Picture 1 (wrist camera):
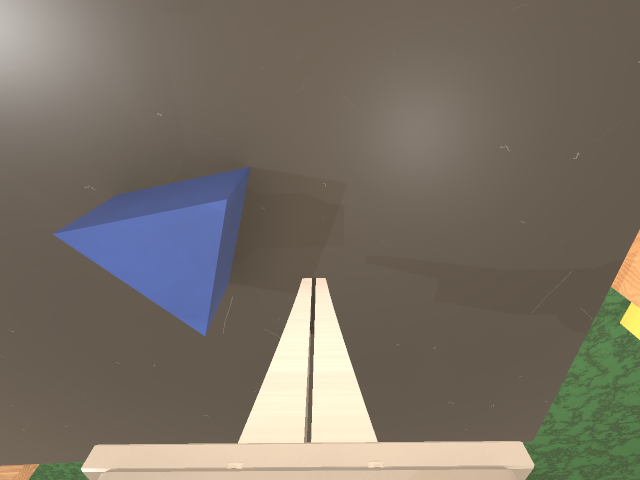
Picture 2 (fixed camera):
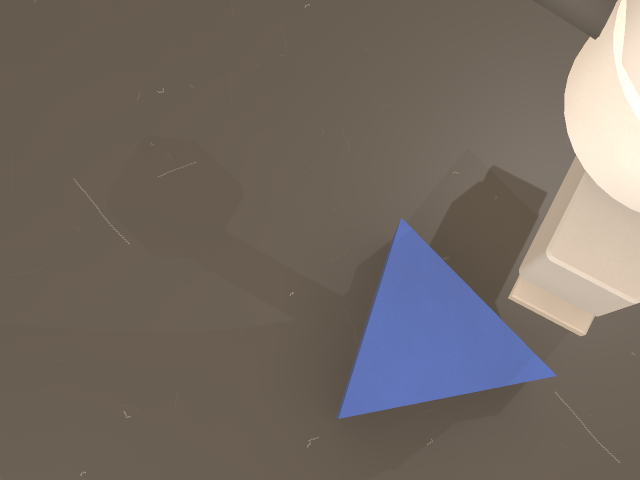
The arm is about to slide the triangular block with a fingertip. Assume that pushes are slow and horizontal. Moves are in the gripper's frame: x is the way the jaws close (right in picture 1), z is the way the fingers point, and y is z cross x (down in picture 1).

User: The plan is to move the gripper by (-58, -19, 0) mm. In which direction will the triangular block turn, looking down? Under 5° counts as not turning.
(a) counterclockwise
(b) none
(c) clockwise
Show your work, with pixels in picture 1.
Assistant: The push goes from (314, 280) to (193, 251).
In picture 1, it goes mostly left.
The center of mass is at (183, 238). Projected to the push's height, it's at (176, 248).
The push's line passes through the center of mass.
Pushing left, through the center of mass, slides it with almost no turn.
Answer: b

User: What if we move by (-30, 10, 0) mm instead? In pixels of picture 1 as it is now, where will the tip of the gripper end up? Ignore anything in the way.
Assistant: (258, 297)

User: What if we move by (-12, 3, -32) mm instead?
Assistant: (283, 334)
